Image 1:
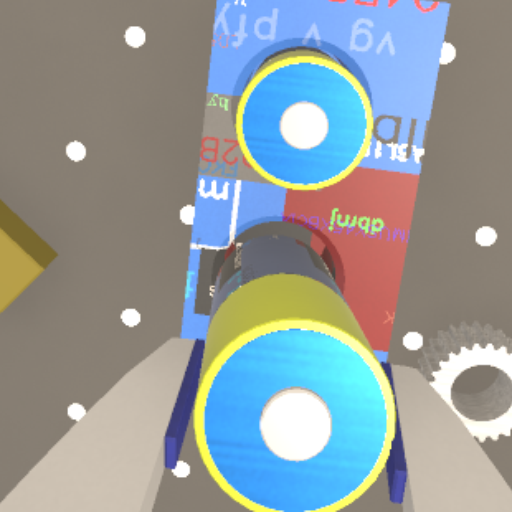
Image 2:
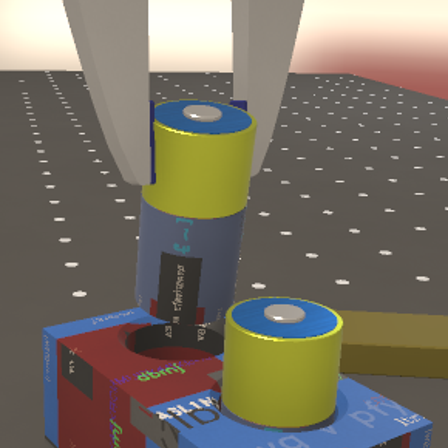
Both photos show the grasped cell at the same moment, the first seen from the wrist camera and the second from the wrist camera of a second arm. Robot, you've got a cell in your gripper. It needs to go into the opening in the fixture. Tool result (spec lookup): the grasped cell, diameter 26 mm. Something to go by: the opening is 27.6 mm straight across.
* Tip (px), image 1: [274, 294]
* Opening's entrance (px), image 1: [277, 279]
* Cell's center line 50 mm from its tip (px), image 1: [295, 420]
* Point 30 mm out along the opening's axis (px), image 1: [275, 353]
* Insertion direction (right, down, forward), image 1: [0.07, -0.17, 0.98]
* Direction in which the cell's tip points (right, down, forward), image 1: [-0.01, 0.00, 1.00]
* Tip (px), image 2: [184, 299]
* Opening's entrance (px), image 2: [176, 335]
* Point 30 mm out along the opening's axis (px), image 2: [180, 227]
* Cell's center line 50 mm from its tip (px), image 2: [202, 115]
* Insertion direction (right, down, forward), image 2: [-0.03, 0.95, 0.31]
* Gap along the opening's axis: 11 mm
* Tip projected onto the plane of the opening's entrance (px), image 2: [183, 337]
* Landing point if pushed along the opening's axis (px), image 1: [275, 272]

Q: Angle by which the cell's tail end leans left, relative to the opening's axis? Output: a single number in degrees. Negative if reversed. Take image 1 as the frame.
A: -4

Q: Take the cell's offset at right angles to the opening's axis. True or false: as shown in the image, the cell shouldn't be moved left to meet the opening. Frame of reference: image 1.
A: True

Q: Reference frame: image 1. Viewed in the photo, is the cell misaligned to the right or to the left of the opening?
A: Left

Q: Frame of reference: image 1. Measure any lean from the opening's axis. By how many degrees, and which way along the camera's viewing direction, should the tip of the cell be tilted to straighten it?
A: 10° toward the camera

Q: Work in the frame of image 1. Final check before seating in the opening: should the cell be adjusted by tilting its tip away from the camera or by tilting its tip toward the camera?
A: It should be adjusted by tilting its tip 10° toward the camera.

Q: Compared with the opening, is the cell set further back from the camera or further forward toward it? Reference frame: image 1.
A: Further forward

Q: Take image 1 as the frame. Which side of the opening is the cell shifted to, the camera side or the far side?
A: The camera side, 2 mm.

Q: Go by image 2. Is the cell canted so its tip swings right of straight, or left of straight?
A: Left

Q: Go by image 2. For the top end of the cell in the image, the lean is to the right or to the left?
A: right
